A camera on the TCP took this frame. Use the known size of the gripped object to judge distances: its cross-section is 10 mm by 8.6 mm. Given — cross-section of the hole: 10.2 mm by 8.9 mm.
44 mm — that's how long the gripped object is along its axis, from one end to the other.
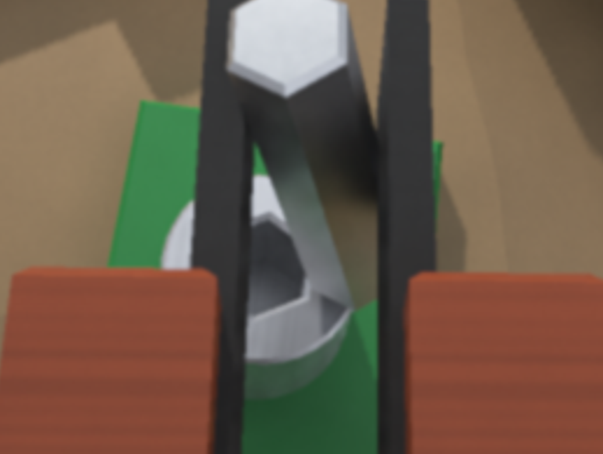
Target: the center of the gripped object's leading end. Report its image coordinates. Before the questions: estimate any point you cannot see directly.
[356, 265]

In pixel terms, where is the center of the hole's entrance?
[262, 265]

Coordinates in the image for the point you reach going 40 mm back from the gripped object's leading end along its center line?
[293, 57]

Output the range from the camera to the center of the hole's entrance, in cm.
14.5 cm

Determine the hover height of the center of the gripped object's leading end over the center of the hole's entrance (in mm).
2 mm

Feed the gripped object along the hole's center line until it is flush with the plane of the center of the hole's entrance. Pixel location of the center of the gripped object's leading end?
[354, 272]

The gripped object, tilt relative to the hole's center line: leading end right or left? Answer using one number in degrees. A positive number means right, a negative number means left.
12.9

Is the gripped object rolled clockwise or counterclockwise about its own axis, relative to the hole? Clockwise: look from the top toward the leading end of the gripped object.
counterclockwise

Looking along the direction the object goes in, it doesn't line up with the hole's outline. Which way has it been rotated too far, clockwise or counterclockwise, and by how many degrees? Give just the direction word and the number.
counterclockwise 5.8
